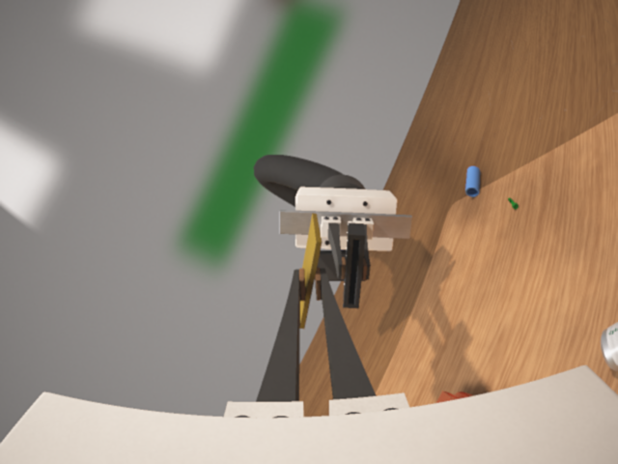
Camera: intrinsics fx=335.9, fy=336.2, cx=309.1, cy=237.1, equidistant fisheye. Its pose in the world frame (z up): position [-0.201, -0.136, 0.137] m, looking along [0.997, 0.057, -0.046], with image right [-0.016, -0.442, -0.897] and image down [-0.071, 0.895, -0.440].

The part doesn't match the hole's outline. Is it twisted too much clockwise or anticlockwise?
clockwise
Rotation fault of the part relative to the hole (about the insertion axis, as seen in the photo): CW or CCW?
CW
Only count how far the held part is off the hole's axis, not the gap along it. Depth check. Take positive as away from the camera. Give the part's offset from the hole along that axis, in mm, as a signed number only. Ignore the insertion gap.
-14.1
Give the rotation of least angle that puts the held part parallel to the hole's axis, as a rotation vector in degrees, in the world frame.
[2, 5, -6]
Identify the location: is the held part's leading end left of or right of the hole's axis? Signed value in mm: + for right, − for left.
-30.0
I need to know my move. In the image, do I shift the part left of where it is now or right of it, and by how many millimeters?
Right of it, 30.0 mm
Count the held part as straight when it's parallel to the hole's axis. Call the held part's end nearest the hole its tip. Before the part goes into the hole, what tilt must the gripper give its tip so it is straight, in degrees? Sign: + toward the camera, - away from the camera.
+3.6°
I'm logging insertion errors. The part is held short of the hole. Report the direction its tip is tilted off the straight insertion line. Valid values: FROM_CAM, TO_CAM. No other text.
FROM_CAM
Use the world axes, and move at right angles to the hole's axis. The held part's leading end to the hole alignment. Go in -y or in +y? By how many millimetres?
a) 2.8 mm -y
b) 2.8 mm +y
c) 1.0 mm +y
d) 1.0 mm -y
b
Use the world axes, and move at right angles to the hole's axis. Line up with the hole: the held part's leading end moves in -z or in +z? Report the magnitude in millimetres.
33.0 mm -z
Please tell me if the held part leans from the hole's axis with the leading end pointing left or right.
Left
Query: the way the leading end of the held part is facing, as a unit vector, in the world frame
[0.98, -0.18, 0.09]
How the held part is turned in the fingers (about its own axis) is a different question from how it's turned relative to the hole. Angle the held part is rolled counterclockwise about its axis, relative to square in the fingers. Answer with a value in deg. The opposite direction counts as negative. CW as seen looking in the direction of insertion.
-12.8
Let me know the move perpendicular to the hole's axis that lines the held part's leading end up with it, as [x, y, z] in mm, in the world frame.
[0.8, 2.8, -33.0]
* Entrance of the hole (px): (353, 273)
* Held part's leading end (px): (308, 247)
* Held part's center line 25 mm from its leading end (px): (308, 261)
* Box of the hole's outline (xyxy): [348, 239, 359, 304]
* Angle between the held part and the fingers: 0.0 degrees
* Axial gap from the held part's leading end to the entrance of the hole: 1.8 mm
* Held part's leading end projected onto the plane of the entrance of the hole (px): (308, 246)
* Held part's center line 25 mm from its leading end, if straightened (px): (302, 263)
